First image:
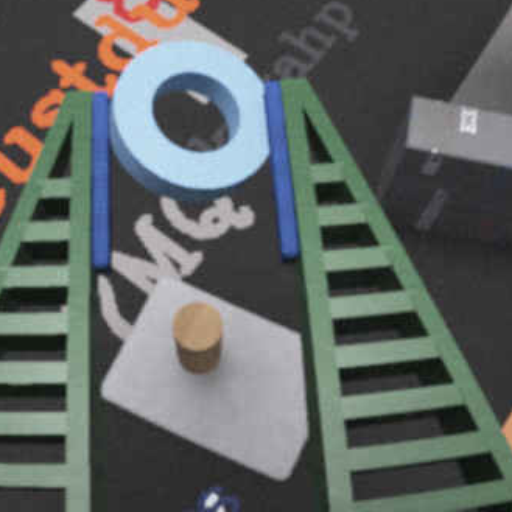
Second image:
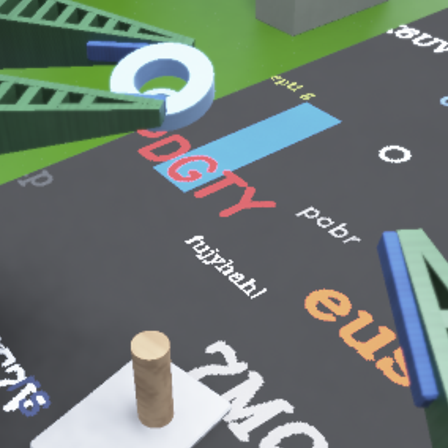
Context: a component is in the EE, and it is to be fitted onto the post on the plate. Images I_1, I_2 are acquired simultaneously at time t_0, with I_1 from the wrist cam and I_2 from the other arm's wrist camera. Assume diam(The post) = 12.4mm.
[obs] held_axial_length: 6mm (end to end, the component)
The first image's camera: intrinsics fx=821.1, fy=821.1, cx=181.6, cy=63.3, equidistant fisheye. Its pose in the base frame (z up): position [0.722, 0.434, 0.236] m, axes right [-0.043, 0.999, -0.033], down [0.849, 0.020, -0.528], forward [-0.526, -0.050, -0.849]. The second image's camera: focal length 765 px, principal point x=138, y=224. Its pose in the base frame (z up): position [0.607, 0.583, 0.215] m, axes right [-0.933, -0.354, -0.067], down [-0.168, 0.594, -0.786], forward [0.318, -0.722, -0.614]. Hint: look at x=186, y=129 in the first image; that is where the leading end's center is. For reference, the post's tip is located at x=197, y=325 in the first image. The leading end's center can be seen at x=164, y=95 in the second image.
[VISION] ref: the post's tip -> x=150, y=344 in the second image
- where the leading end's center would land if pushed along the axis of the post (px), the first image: x=196, y=291
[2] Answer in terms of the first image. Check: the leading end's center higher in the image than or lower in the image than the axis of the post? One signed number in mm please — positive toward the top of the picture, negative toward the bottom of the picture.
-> 9.0
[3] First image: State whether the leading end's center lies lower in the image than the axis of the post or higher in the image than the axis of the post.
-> higher
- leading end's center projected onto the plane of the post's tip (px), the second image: x=177, y=349
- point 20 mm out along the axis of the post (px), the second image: x=146, y=298
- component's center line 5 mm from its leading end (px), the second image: x=161, y=79
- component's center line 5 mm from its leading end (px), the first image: x=195, y=113
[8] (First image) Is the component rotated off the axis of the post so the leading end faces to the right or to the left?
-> left
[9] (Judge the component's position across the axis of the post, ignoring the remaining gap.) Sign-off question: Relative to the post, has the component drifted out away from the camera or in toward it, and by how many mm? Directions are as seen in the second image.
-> In toward the camera, 2.9 mm
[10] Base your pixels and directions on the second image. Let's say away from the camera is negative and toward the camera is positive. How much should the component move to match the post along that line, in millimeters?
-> -2.9 mm
